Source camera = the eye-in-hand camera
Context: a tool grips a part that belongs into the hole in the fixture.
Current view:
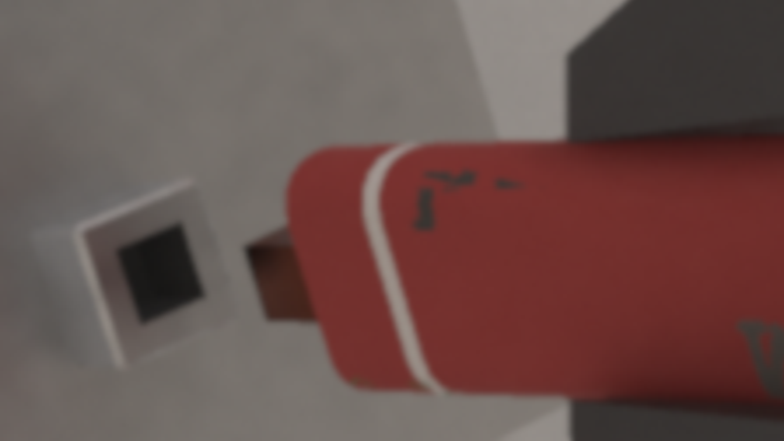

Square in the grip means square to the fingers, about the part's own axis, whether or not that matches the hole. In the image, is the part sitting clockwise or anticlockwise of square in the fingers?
anticlockwise

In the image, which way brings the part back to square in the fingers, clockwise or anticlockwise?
clockwise

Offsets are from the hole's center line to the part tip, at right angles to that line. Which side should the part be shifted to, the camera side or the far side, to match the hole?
The camera side, 4.4 mm.

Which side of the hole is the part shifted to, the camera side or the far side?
The far side, 4.4 mm.

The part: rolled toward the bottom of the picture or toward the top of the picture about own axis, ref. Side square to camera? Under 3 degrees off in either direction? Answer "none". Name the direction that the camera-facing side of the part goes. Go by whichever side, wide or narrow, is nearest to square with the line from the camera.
down

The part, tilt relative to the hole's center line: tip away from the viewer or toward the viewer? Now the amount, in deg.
4 degrees toward

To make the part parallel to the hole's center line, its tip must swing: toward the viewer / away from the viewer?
away

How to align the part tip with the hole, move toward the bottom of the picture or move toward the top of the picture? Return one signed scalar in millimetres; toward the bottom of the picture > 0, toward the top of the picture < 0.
0.2

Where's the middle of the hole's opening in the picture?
[161, 273]

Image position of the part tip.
[282, 268]

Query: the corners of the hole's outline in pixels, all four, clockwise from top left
[115, 249], [181, 220], [206, 297], [140, 326]

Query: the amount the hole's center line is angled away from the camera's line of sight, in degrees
33

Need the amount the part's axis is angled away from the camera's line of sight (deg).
40

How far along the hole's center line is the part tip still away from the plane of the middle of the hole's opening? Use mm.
6.2 mm

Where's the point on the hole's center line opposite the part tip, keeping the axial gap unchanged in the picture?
[219, 272]

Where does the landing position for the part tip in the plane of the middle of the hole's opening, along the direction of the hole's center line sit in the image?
[221, 269]

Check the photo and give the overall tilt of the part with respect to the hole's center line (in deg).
4
